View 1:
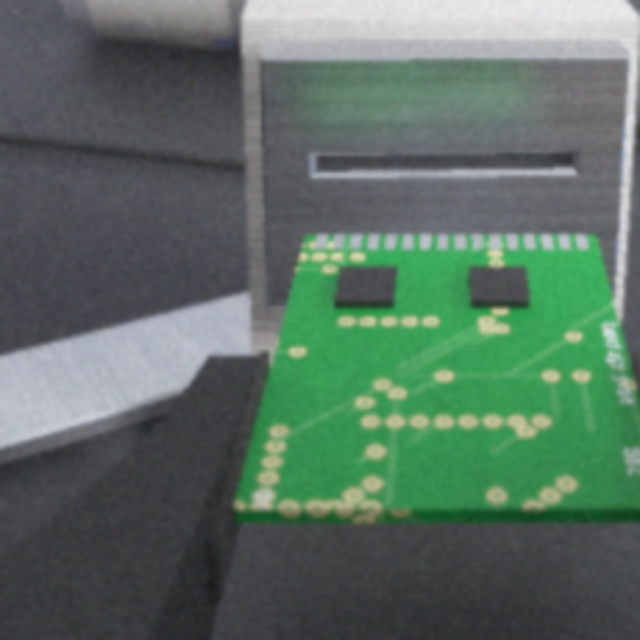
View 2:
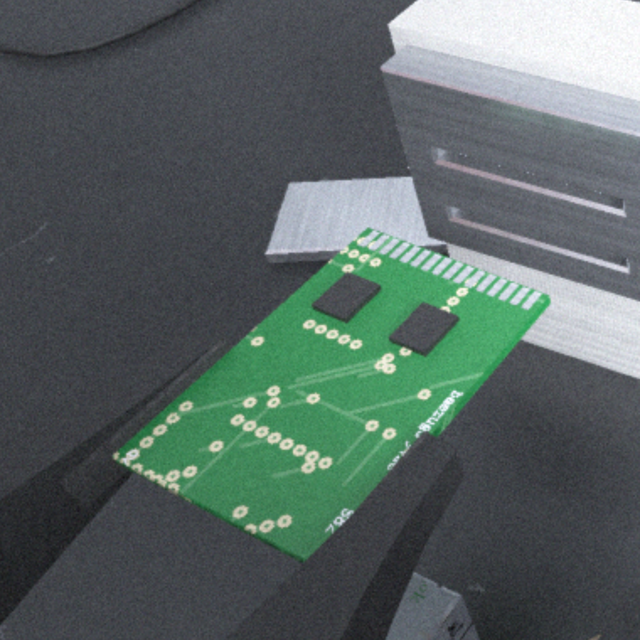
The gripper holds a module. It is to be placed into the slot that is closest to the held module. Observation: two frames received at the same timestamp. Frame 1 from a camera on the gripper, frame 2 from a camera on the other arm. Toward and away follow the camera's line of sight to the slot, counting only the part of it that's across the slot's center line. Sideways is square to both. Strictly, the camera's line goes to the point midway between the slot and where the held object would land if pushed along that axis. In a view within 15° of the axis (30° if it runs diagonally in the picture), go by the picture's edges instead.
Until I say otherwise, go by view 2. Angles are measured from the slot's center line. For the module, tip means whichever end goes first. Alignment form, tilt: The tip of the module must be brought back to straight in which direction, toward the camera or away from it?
The tip must be brought back 3° away from the camera.
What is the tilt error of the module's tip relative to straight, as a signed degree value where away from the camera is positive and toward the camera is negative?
-3°
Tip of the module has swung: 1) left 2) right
2
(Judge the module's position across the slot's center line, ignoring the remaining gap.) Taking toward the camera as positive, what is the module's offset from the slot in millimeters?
-1.7 mm
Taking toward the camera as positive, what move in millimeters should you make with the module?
1.7 mm
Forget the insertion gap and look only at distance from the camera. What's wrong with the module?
Too far from the camera.
